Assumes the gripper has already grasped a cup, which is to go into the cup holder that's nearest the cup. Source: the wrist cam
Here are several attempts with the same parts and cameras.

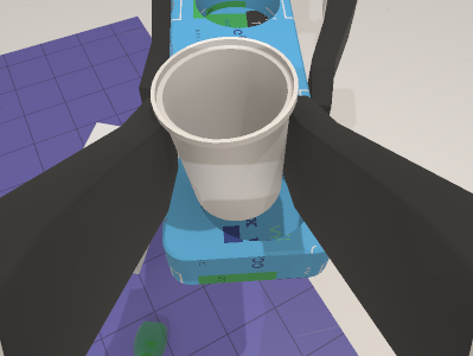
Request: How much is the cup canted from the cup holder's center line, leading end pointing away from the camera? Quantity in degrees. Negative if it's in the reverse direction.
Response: 0
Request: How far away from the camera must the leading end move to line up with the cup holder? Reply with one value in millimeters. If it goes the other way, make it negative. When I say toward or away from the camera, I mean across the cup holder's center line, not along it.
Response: 0.5
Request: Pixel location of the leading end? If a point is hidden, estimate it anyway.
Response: [237, 182]
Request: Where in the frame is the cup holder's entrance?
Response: [256, 187]
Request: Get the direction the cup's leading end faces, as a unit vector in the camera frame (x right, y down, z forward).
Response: [0.05, 0.59, 0.80]
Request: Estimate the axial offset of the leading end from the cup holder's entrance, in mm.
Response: 2.9 mm

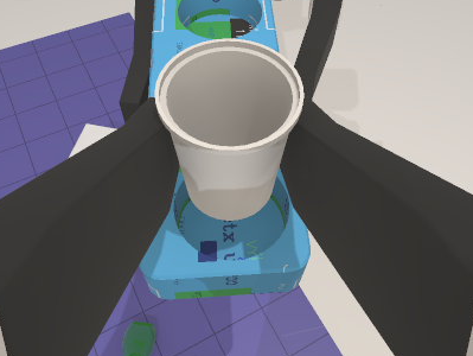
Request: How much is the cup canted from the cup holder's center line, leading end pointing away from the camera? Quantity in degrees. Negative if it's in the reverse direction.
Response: 0
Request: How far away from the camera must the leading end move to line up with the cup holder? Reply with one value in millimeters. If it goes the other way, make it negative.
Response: -4.0
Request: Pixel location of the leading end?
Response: [230, 181]
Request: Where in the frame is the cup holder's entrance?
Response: [231, 205]
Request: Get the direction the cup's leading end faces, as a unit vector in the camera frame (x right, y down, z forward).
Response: [-0.04, 0.56, 0.83]
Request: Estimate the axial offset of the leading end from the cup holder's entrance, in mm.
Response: 8.8 mm

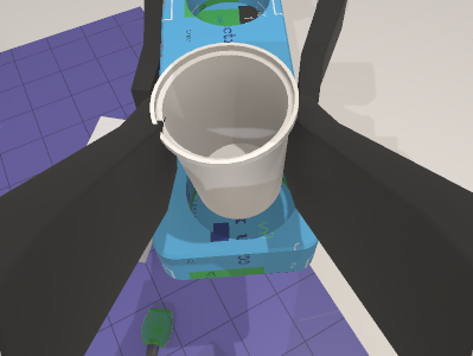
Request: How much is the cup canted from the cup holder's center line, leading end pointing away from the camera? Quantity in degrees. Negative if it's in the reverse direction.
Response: 4
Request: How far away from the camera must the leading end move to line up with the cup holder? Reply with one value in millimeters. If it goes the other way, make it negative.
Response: 1.1
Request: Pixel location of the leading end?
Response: [239, 178]
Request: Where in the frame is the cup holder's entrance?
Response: [242, 186]
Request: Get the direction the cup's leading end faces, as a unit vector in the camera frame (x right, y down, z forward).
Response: [0.06, 0.49, 0.87]
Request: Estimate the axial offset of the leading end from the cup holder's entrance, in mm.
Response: 7.0 mm

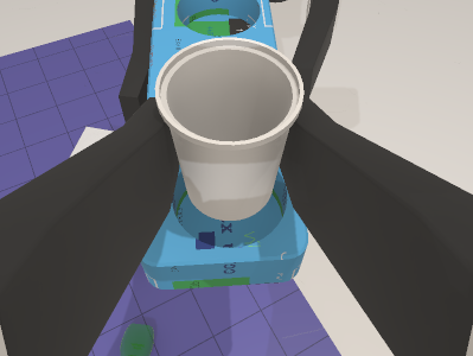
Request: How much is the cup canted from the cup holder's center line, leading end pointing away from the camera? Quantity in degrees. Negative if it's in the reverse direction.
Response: 0
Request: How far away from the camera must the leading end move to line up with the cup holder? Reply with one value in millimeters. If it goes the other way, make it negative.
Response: 0.0
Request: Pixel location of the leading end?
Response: [229, 182]
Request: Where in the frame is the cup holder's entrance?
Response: [229, 194]
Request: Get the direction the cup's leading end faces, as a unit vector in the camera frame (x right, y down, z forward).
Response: [-0.04, 0.58, 0.81]
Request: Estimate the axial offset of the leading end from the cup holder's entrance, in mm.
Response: 7.6 mm

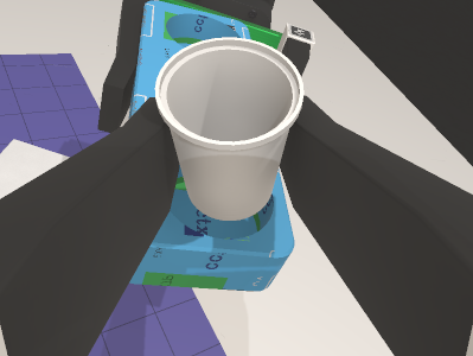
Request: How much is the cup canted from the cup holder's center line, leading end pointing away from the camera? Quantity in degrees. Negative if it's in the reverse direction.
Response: 15
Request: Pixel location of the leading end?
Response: [229, 182]
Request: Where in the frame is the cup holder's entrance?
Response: [218, 190]
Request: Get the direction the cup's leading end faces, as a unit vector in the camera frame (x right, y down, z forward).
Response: [-0.04, 0.58, 0.81]
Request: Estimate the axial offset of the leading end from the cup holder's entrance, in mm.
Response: 4.8 mm

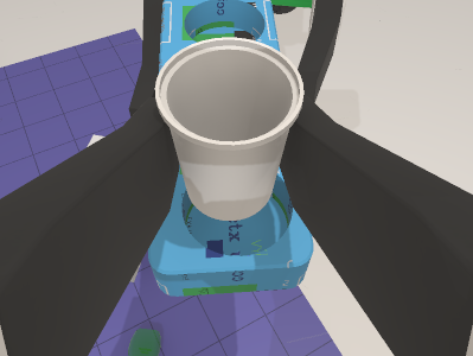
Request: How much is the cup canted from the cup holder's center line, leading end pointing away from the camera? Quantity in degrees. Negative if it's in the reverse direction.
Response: 0
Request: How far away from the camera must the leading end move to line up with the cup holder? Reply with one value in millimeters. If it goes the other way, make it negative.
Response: 0.3
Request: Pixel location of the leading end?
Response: [229, 182]
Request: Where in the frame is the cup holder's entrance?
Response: [237, 204]
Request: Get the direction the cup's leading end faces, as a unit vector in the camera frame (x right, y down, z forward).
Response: [-0.04, 0.58, 0.81]
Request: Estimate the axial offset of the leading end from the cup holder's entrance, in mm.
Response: 14.5 mm

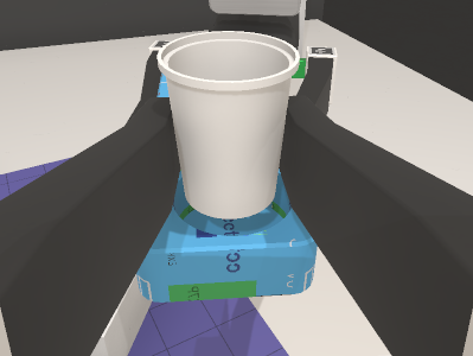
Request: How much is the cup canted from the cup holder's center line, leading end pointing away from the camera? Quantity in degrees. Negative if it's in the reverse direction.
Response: 0
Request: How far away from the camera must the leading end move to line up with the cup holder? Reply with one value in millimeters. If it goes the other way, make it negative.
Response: 2.6
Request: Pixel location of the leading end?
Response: [230, 189]
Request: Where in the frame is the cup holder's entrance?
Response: [233, 193]
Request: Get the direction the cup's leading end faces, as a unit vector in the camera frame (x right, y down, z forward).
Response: [-0.02, 0.83, 0.55]
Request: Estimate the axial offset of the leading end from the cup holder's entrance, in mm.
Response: 3.9 mm

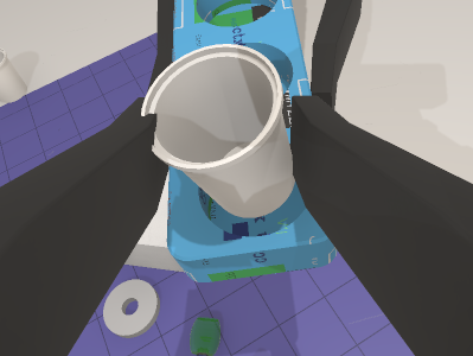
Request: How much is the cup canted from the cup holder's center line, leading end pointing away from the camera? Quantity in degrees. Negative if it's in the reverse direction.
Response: 5
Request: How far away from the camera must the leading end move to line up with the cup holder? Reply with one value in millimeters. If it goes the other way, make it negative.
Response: 0.1
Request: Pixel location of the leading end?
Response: [253, 177]
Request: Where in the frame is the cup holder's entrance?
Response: [255, 183]
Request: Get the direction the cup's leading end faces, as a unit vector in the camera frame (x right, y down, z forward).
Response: [0.25, 0.46, 0.85]
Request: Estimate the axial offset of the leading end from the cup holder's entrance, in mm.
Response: 3.8 mm
